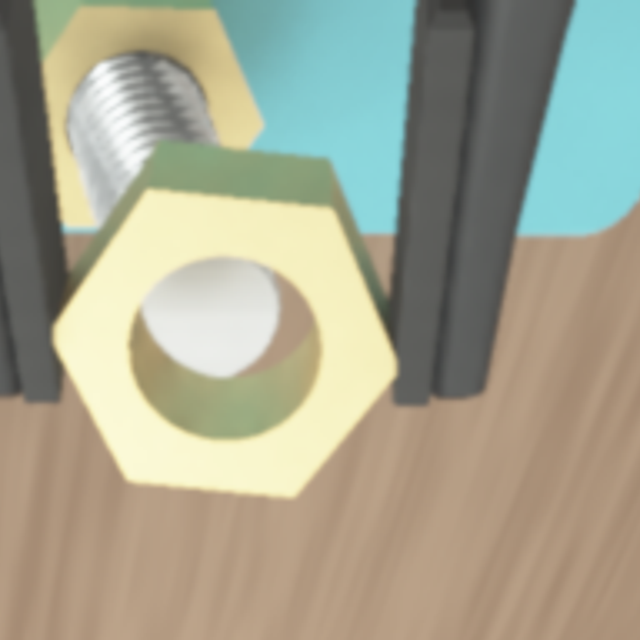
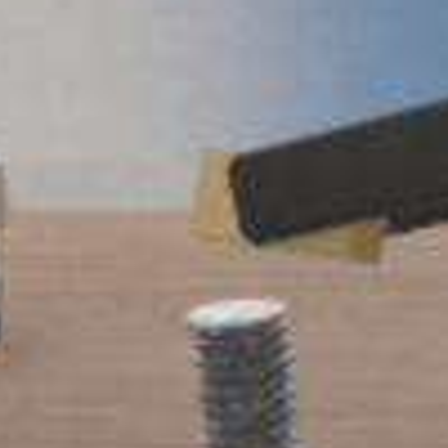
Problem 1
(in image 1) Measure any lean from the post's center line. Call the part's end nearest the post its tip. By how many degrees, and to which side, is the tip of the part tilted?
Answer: 9.4° to the right

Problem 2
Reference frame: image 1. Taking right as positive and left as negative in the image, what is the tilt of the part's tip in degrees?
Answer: 9.4°

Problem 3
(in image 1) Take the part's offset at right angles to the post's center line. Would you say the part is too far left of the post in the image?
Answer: No

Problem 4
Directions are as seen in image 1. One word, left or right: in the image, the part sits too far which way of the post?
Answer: right

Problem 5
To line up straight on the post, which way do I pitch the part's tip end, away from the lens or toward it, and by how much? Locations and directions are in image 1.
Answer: Toward the lens, 14.6°

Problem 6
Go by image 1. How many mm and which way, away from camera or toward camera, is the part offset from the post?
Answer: 5.0 mm toward the camera.

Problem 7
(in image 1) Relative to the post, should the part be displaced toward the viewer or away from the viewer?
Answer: Away from the viewer
